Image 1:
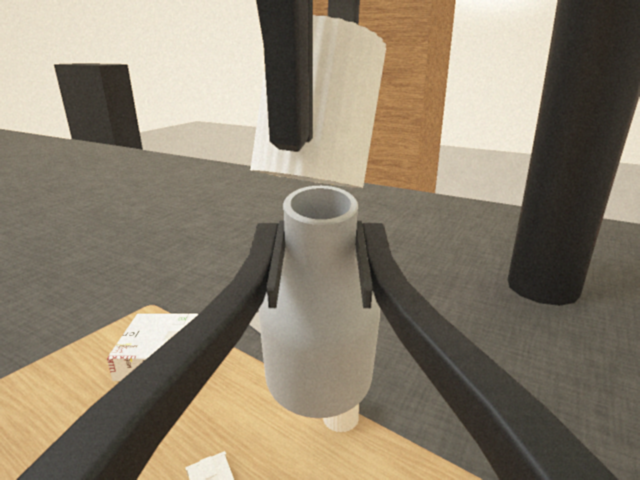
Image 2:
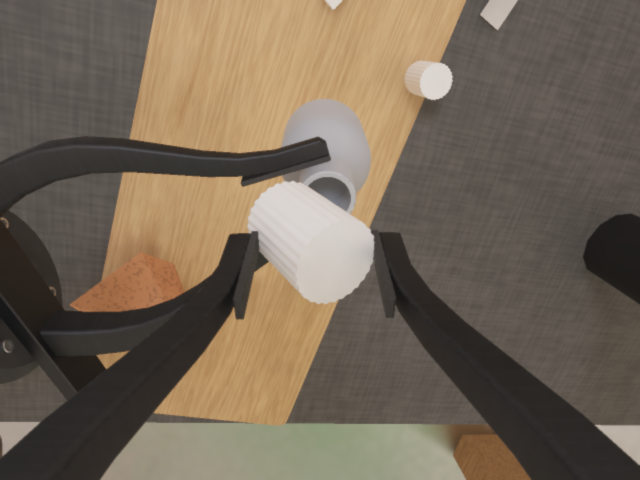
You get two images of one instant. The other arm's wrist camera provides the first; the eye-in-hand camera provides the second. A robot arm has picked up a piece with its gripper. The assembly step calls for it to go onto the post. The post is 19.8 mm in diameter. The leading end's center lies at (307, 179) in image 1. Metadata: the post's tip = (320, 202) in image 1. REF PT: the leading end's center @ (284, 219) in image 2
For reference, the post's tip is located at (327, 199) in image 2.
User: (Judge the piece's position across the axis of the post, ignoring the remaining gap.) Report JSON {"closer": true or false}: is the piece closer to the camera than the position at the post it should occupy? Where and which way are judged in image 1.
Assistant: {"closer": true}
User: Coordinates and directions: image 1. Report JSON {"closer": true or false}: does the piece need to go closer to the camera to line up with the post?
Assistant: {"closer": false}
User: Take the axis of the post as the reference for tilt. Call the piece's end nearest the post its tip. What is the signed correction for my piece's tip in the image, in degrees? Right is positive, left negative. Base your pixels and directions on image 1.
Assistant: 9°
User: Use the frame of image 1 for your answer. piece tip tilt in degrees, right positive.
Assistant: -9
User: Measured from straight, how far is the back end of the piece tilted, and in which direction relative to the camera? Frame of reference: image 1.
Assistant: 30°, away from the camera
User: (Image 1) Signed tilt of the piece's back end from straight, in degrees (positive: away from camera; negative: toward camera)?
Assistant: +30°
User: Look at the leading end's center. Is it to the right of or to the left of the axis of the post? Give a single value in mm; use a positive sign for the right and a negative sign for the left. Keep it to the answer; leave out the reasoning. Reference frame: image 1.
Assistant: -3.3
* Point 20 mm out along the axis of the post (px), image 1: (321, 130)
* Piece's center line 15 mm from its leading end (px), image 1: (317, 110)
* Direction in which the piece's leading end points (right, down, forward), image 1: [-0.16, 0.98, 0.10]
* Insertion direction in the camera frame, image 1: [-0.01, 0.81, 0.59]
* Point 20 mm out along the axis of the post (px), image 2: (328, 226)
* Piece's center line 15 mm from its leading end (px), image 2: (308, 239)
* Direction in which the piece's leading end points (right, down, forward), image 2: [-0.53, -0.43, 0.73]
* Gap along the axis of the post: 14.0 mm
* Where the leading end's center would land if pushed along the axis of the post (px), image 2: (287, 200)
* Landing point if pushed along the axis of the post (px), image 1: (307, 231)
